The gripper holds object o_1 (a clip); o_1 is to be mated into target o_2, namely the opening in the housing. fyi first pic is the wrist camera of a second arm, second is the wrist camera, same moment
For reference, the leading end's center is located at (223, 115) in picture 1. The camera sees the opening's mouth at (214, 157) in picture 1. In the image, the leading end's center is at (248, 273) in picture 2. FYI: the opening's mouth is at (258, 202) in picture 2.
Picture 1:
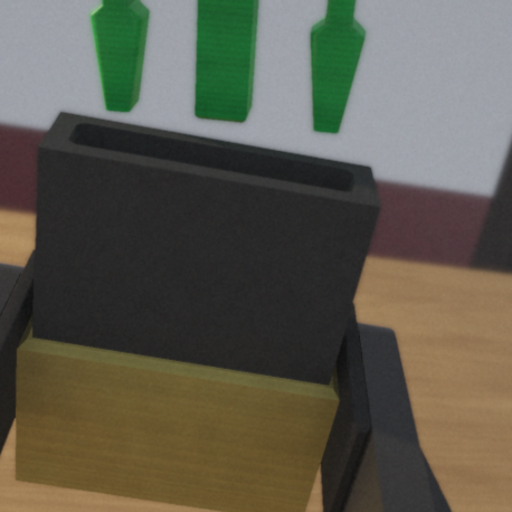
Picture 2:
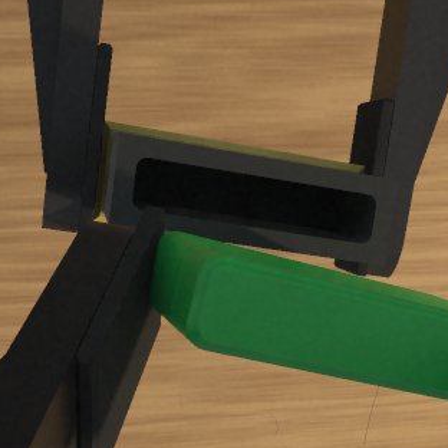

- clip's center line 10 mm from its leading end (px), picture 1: (227, 25)
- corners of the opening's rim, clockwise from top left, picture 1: (78, 121), (352, 170), (356, 193), (66, 142)
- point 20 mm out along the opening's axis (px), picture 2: (285, 212)
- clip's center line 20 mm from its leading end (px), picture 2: (293, 297)
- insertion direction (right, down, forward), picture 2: [-0.27, -0.22, 0.94]
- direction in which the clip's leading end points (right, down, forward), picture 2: [-0.37, -0.23, 0.90]
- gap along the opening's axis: 1.7 mm
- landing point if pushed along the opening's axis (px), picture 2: (246, 271)
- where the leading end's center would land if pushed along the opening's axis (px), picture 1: (221, 129)
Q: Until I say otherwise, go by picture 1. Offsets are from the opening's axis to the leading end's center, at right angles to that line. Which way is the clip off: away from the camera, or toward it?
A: away
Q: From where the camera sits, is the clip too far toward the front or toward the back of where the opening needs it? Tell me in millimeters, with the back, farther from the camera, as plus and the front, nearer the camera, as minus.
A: +9.2 mm
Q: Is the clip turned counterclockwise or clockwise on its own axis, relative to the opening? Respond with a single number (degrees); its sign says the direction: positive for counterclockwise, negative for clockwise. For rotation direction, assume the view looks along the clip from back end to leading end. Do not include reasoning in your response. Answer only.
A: -6
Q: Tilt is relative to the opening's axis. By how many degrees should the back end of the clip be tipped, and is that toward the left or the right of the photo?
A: 6°, toward the right.
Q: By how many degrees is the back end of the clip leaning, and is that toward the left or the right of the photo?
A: 6°, toward the left.
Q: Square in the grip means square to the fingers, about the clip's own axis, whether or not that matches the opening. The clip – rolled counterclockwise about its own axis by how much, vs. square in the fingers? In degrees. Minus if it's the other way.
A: -6
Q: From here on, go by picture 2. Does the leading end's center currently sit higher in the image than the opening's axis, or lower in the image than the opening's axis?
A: lower
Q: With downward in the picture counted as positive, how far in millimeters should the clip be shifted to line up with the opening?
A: -9.0 mm
